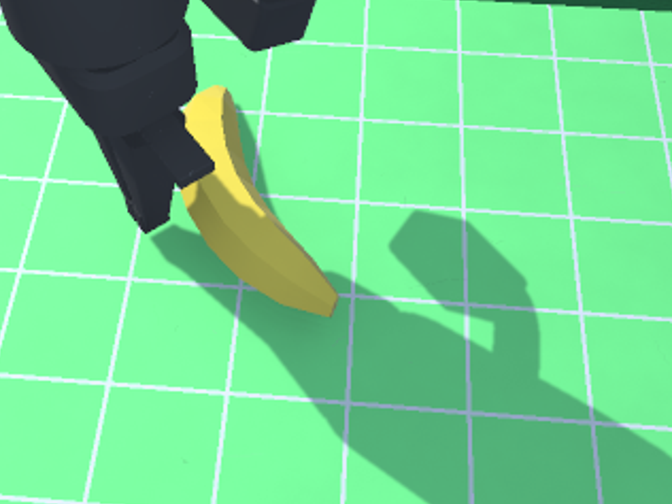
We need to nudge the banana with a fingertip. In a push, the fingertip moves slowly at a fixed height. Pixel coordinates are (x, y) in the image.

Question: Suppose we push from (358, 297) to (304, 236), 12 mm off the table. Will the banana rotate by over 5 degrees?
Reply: No
